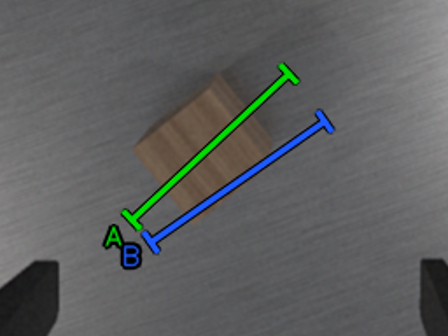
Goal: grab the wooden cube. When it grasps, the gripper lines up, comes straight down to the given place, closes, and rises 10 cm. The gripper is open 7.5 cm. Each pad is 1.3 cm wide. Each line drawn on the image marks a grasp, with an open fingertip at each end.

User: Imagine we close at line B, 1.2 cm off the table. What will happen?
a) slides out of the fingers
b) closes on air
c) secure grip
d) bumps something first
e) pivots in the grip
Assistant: c
